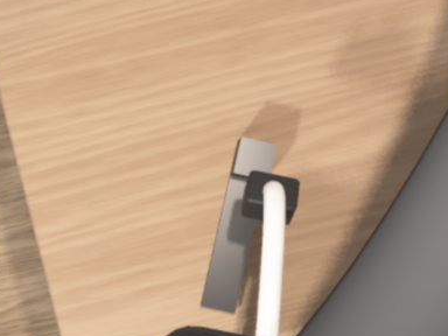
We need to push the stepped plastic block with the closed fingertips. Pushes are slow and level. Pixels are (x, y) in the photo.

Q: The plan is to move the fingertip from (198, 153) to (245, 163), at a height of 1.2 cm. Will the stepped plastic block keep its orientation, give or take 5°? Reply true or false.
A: false
